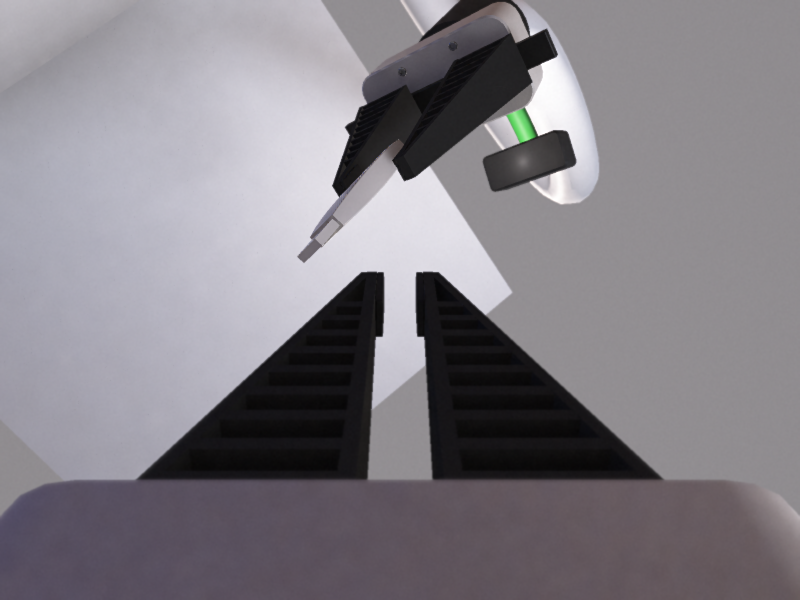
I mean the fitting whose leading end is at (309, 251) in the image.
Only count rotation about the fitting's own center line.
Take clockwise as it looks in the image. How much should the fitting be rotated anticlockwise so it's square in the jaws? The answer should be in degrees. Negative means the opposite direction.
-19
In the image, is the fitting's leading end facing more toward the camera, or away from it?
toward
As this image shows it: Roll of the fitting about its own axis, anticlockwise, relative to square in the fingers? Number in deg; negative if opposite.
19
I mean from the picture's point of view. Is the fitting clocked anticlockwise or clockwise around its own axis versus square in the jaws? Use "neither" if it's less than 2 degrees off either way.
anticlockwise
